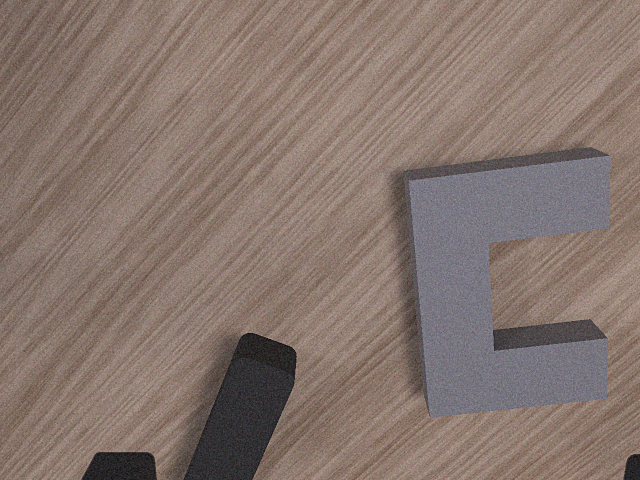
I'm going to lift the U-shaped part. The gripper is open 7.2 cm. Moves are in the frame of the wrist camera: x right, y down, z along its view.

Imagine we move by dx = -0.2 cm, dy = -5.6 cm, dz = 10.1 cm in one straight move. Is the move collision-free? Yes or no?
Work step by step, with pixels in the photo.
Path of the gripper's tip: (389, 474) to (347, 177)
Height above the table: 13.7 cm to 2.4 cm
Nothing is in the way.
Answer: Yes
